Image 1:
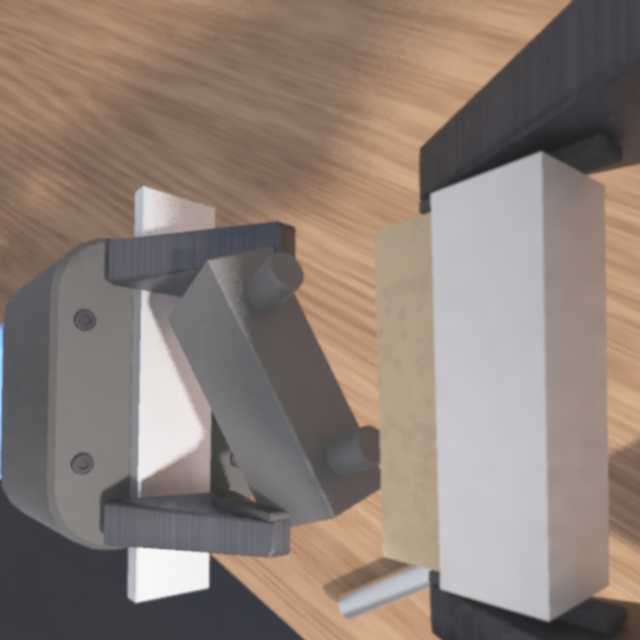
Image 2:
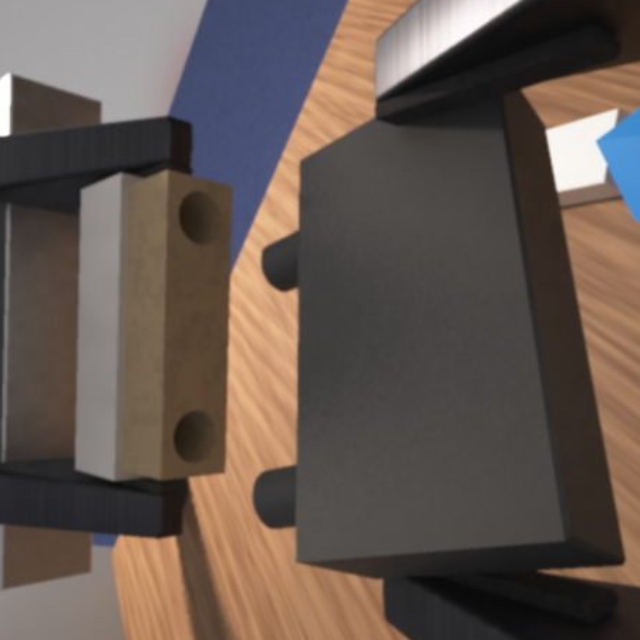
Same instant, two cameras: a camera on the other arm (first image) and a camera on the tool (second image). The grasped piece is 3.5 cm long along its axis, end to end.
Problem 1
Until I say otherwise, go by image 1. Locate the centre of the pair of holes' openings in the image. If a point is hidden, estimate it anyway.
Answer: (406, 395)
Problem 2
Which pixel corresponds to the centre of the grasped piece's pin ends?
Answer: (330, 356)
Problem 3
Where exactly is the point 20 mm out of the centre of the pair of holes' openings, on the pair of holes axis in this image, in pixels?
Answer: (315, 398)
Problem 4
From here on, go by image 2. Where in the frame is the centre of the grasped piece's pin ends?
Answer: (271, 376)
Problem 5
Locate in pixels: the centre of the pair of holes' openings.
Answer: (198, 327)
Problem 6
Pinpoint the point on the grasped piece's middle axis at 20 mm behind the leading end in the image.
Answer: (410, 331)
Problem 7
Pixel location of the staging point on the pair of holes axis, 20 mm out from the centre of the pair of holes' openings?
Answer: (293, 322)
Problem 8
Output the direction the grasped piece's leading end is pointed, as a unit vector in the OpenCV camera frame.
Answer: [-0.73, 0.24, 0.64]
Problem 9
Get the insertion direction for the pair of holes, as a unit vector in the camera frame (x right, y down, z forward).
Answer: [-0.64, -0.03, 0.77]
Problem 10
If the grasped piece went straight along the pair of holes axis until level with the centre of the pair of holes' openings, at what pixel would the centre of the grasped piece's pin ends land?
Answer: (197, 373)
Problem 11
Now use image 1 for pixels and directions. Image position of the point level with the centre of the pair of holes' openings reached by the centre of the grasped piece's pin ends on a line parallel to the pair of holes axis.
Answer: (406, 347)
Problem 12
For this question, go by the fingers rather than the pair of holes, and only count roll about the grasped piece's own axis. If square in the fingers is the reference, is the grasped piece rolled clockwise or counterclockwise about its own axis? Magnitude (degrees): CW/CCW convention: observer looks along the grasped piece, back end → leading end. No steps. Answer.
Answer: 22.7 degrees clockwise
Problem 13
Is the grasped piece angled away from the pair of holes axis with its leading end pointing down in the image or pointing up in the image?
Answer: Up
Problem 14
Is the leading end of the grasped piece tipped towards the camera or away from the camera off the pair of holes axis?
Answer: Towards
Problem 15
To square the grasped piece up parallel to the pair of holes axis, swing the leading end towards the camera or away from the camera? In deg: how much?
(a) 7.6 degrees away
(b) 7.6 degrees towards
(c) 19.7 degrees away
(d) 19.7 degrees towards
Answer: a
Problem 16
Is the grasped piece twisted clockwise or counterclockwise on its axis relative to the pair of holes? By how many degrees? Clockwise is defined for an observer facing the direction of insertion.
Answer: 17.5 degrees clockwise
